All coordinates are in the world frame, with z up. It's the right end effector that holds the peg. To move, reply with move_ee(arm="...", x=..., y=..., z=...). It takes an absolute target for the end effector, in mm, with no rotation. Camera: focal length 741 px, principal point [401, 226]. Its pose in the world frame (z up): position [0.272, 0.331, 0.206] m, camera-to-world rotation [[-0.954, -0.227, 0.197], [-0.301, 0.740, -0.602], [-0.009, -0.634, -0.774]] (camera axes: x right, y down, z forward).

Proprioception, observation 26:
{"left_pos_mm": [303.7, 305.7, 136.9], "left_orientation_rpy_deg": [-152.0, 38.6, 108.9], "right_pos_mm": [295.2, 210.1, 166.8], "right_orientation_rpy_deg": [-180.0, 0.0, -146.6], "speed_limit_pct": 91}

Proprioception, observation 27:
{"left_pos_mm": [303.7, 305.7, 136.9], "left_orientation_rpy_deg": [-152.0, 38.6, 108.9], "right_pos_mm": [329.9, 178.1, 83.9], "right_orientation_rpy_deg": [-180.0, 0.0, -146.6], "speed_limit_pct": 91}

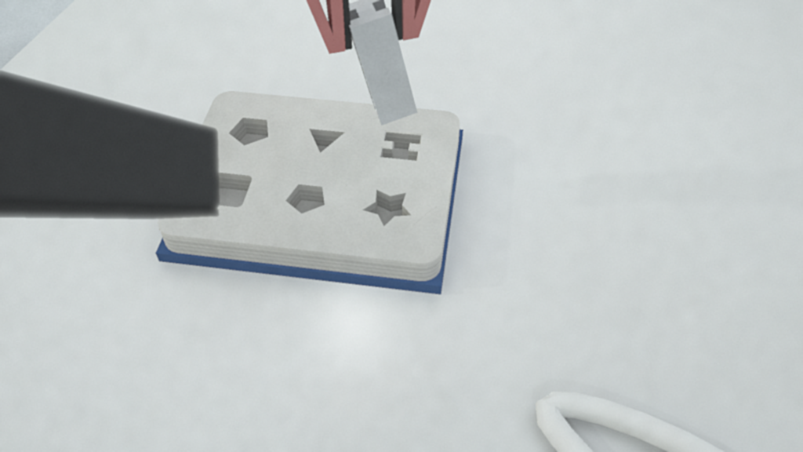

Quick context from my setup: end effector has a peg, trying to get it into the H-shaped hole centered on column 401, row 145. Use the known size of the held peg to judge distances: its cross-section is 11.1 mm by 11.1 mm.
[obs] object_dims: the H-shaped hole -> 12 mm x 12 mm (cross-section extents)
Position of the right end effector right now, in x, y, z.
[329.9, 178.1, 83.9]
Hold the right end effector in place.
move_ee(arm="right", x=329.9, y=178.1, z=83.9)
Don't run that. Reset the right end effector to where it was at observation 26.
move_ee(arm="right", x=295.2, y=210.1, z=166.8)
